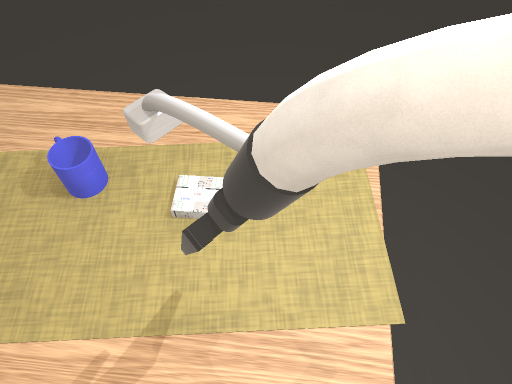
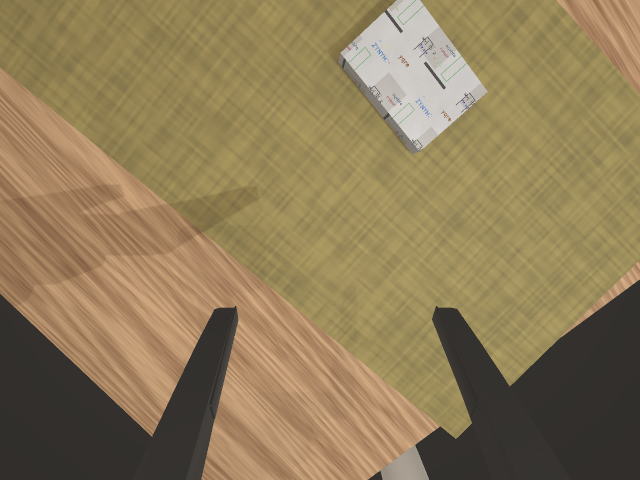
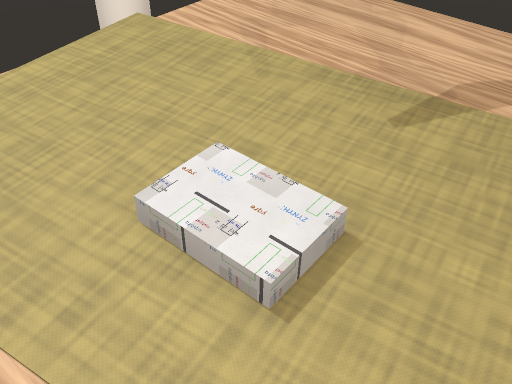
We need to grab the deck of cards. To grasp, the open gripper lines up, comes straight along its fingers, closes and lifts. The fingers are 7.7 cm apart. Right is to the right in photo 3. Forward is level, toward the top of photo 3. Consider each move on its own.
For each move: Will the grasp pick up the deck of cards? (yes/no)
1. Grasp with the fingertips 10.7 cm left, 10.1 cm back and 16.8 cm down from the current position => no
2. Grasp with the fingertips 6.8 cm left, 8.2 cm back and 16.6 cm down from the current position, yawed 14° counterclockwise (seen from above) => no
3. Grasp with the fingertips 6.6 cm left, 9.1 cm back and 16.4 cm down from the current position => no
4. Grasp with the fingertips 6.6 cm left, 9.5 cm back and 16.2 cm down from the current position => no
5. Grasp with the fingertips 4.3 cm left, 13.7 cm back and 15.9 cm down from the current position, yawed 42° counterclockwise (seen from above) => no
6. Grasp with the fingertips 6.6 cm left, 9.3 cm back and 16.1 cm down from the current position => no
